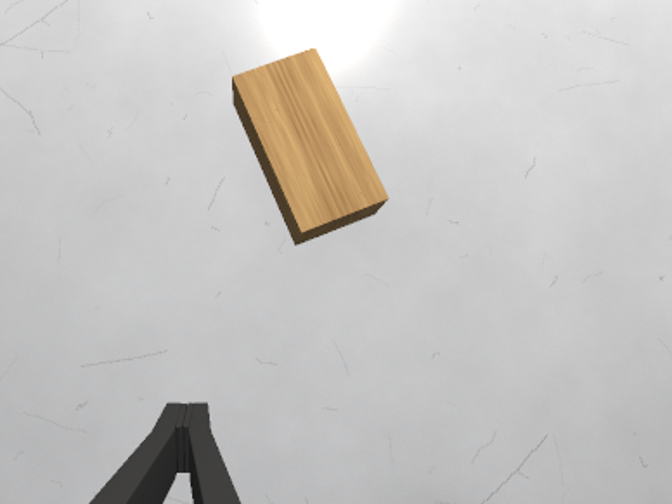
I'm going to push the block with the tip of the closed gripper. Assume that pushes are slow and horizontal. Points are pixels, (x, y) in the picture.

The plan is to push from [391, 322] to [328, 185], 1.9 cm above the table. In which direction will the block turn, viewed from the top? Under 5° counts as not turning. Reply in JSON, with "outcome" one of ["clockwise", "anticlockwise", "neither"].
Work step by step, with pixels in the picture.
In the picture, it goes mostly up.
The center of mass is at [305, 147]. Projected to the push's height, it's at [307, 140].
The push's line passes through the center of mass.
Pushing up, through the center of mass, slides it with almost no turn.
Answer: {"outcome": "neither"}
